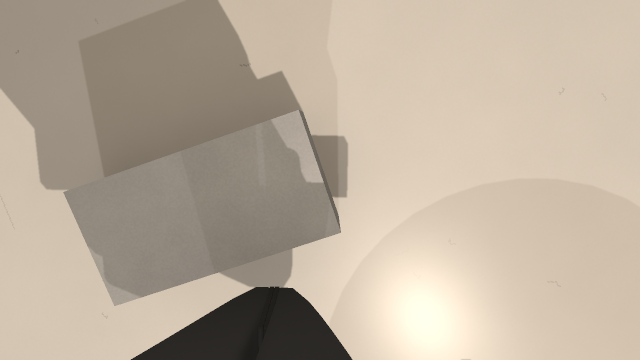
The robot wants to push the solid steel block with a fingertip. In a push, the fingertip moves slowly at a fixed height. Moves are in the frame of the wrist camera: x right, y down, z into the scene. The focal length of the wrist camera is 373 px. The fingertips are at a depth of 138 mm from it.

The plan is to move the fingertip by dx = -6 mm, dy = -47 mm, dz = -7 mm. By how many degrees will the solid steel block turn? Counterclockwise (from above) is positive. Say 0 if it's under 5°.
38
